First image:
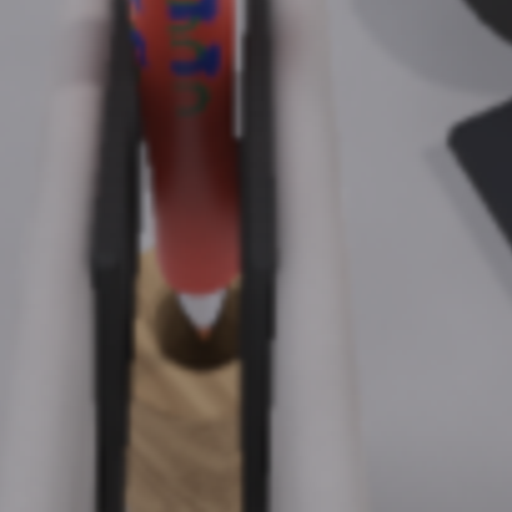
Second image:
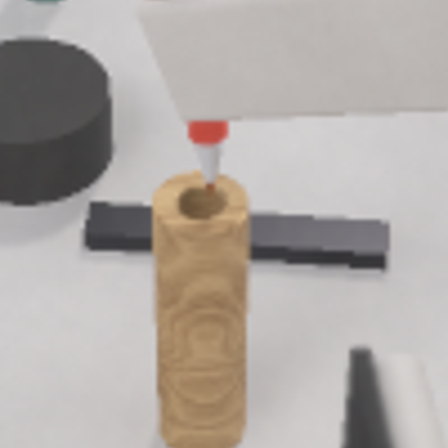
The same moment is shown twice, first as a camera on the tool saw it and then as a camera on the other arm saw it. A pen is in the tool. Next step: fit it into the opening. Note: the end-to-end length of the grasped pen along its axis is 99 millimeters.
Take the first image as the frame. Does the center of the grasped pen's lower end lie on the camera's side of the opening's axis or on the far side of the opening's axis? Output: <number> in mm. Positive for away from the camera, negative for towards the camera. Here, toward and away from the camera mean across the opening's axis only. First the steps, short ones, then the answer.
The first image: leading end at [204, 333], opening at [203, 321]
The second image: leading end at [211, 194], opening at [200, 201]
Let g be the gap along the axis, d the offset away from the first image's camera, and s the offset to the right in the first image
s ≈ 0.1 mm
In the first image it looks -1.1 mm out along the axis: 0.4 g + 0.92 d = -1.1
In the second image it looks 1.3 mm out along the axis: 0.75 g + 0.34 d + 0.57 s = 1.3
Solving: g = 2.7 mm, d = -2.4 mm
=> -2.4

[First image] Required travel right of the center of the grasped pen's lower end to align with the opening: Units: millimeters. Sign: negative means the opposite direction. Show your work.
Leading end at [204, 333], opening at [203, 321]
Gap along the axis ≈ 2.8 mm
Pushed straight in, it lands at [204, 345]
Its miss has a component of 0.8 px right
Scale that way ≈ 10.59 px/mm
Offset = 0.8 / 10.59 = 0.1 mm
=> -0.1

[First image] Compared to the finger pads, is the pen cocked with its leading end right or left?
right

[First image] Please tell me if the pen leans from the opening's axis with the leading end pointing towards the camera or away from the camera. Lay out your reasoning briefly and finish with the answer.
Leading end at [204, 333]
50 mm back along its center line: [184, 28]
If it were straight, that would be at [196, 50]
The difference has a component of 22.8 px away from the camera
At about 11.92 px/mm, that's 22.8 / 11.92 = 1.9 mm
Its top leans asin(1.9 / 50) = 2° that way, so its leading end points towards the camera
=> towards
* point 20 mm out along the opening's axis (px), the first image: [200, 226]
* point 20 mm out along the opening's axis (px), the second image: [200, 119]
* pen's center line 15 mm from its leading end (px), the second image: [207, 132]
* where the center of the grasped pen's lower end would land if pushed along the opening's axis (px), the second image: [211, 204]

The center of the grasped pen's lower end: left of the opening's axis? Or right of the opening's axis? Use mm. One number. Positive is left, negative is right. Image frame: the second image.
-2.1

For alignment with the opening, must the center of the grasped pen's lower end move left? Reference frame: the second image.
yes
